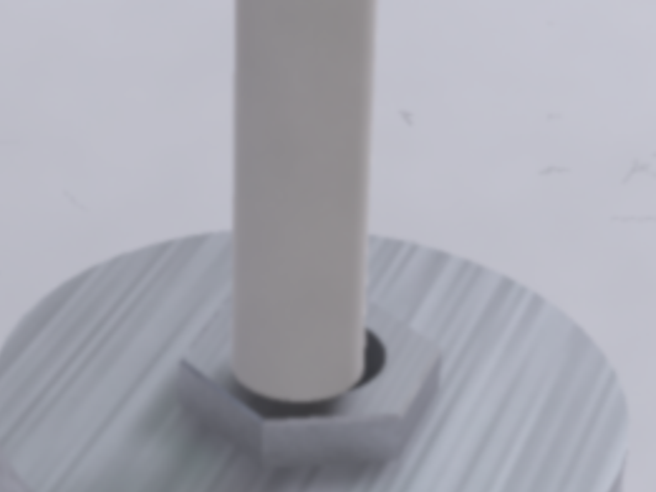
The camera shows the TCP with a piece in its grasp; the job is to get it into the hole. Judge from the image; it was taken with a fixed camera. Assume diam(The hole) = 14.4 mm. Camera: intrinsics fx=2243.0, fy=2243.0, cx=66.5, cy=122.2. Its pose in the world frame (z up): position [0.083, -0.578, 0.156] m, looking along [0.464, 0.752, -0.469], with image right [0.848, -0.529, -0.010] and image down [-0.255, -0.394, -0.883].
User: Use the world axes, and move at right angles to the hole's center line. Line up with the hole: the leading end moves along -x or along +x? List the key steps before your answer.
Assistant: Move right ≈ 1.3 mm, along [0.78, -0.63, 0.00]
Move to the far side ≈ 4.6 mm, along [0.63, 0.78, 0.00]
x: 1.3 × 0.78 + 4.6 × 0.63 = 3.9 mm
So: +x
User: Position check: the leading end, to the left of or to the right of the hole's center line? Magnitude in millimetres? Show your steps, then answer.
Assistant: Leading end at (296, 364), hole at (311, 352)
Gap along the axis ≈ 1.6 mm
Pushed straight in, it lands at (296, 378)
Its miss has a component of 13.7 px left
Scale that way ≈ 10.6 px/mm
Offset = 13.7 / 10.6 = 1.3 mm
So: 1.3 mm left
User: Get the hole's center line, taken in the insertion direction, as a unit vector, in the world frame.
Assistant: [0.00, 0.00, -1.00]
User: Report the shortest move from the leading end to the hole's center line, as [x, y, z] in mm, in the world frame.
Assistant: [3.9, 2.8, 0.0]
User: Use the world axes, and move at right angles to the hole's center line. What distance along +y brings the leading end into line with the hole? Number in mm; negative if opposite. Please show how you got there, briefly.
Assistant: Move right ≈ 1.3 mm, along [0.78, -0.63, 0.00]
Move to the far side ≈ 4.6 mm, along [0.63, 0.78, 0.00]
y: 1.3 × -0.63 + 4.6 × 0.78 = 2.8 mm
So: 2.8
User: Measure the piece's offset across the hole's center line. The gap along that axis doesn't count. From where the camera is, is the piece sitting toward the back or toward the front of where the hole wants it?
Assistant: front
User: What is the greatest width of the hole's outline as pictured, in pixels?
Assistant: 150
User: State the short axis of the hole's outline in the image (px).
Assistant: 83
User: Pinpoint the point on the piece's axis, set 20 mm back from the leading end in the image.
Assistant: (301, 175)
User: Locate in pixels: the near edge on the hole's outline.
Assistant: (309, 395)
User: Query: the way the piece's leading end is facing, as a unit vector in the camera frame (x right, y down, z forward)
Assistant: [0.02, 0.89, 0.45]
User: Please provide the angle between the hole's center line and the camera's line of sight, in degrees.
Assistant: 56
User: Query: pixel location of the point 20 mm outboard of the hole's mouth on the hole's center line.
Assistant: (320, 169)
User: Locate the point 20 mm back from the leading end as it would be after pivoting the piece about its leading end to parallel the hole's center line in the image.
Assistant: (305, 178)
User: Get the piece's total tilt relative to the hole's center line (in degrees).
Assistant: 2
